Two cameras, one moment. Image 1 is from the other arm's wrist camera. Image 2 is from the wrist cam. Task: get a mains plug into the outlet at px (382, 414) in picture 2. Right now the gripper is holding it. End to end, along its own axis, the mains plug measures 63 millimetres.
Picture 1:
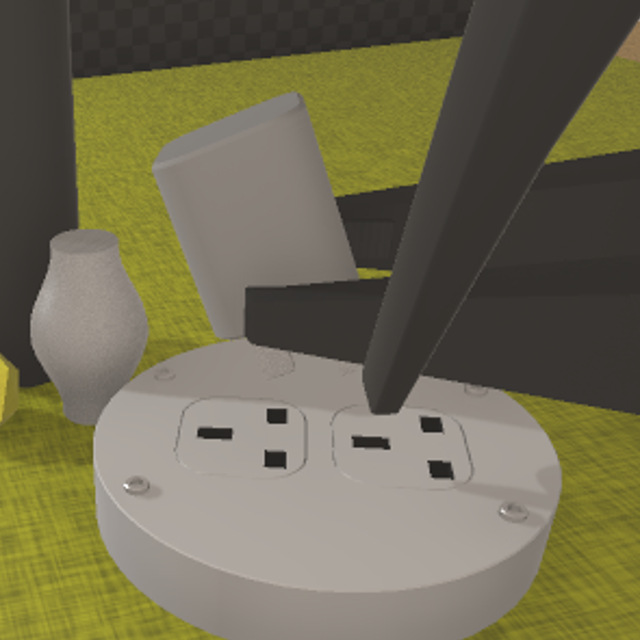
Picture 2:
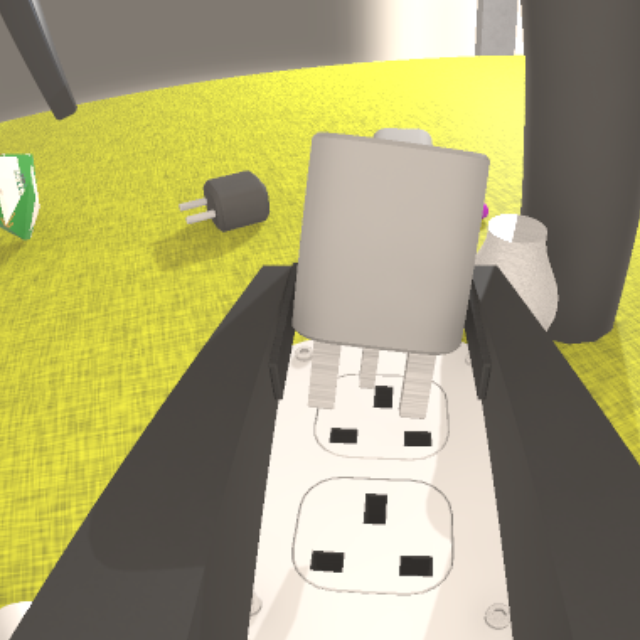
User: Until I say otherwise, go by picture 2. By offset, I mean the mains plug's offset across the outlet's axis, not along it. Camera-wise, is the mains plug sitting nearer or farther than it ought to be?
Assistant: nearer
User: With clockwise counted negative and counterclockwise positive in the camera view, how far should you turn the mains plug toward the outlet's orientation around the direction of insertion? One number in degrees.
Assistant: -3°
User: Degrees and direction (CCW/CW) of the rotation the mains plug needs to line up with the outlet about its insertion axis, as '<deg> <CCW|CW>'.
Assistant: 3 CW
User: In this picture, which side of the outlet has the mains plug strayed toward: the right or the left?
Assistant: It has strayed toward the left.
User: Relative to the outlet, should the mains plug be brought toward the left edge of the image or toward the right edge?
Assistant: It should be brought toward the right edge.
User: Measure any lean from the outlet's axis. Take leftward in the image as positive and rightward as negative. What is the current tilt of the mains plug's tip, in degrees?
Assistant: 8°
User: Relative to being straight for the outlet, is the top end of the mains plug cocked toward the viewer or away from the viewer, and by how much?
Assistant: Away from the viewer, 21°
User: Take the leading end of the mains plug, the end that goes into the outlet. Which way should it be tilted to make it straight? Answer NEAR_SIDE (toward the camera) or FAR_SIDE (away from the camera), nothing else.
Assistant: FAR_SIDE
